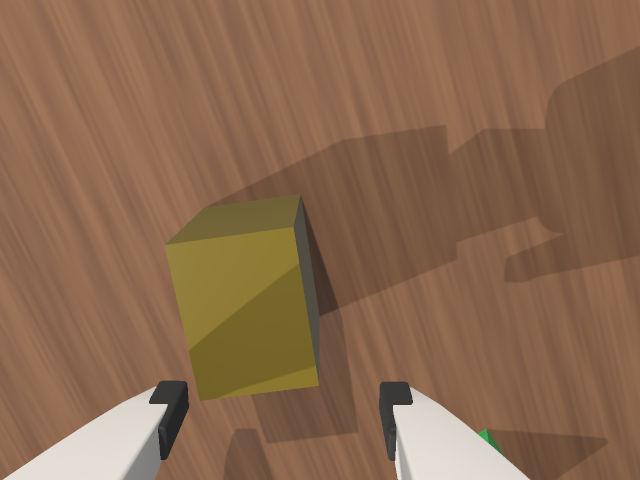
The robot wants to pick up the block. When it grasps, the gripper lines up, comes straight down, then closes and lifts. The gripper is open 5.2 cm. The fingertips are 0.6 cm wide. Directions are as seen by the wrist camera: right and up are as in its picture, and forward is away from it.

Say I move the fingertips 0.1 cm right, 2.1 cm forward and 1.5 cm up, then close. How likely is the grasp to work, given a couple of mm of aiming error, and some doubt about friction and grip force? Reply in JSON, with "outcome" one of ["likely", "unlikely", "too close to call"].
{"outcome": "too close to call"}
